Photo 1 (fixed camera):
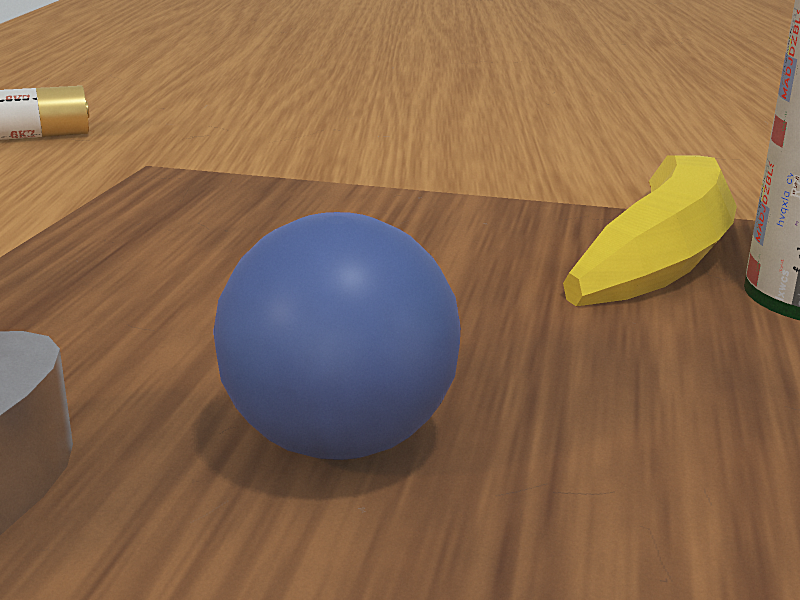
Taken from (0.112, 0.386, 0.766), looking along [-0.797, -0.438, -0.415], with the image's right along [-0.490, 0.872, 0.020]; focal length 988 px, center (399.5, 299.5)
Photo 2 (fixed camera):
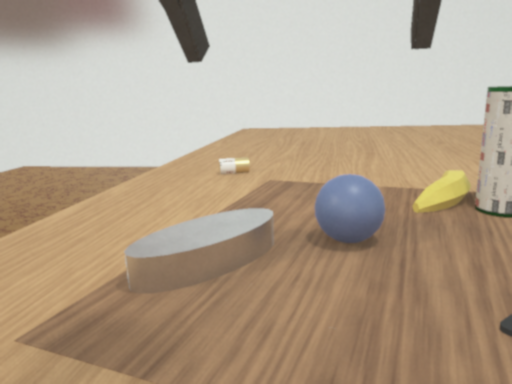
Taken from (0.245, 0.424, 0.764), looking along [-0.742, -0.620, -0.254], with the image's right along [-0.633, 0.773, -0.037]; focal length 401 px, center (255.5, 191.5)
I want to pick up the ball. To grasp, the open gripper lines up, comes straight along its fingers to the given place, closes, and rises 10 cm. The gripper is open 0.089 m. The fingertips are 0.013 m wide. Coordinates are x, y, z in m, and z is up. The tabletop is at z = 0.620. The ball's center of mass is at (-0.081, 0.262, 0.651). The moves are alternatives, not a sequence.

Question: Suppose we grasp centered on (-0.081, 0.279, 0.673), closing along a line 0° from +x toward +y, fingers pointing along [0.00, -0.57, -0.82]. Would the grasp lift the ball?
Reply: No.

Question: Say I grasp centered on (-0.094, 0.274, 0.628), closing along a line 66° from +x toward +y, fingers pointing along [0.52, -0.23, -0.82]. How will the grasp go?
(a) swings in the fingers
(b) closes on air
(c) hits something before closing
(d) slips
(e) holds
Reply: d

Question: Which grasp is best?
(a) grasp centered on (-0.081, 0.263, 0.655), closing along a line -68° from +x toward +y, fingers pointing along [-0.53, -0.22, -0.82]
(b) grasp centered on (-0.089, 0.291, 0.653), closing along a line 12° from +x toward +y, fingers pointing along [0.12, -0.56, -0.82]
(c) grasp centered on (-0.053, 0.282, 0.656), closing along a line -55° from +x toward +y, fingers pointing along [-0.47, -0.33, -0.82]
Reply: (a)
